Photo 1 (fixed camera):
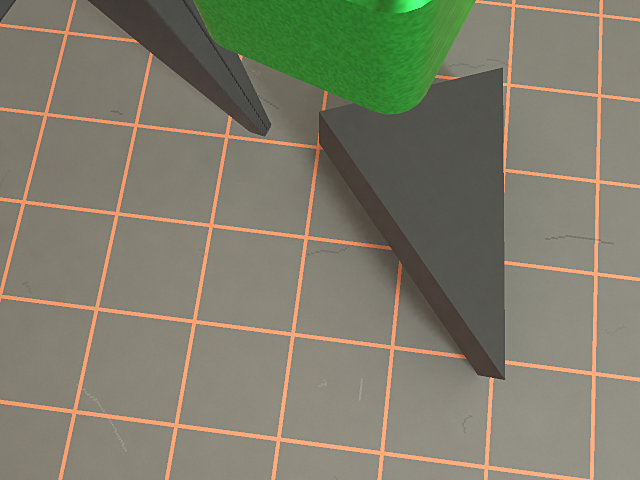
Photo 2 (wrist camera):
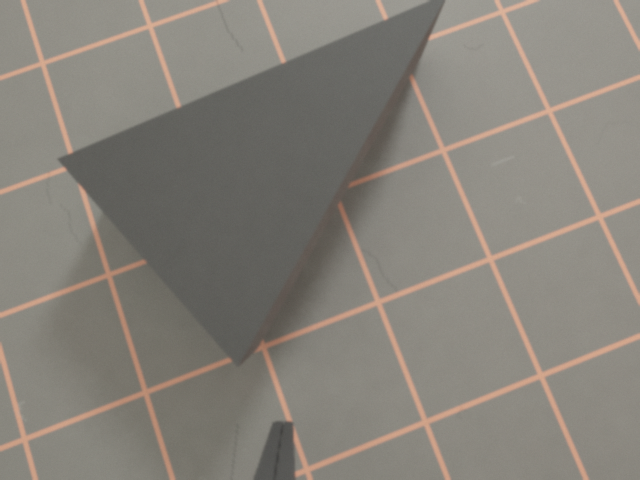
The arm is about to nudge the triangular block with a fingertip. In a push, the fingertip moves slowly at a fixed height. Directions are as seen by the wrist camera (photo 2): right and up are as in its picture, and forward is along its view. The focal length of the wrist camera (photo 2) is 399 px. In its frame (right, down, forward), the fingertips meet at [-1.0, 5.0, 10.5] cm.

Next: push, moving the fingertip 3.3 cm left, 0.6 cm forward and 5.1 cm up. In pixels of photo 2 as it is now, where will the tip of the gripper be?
[169, 237]

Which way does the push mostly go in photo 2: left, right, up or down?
up

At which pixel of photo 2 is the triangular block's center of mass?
[260, 181]

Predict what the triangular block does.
It slides, and turns clockwise by about 30° (seen from above).
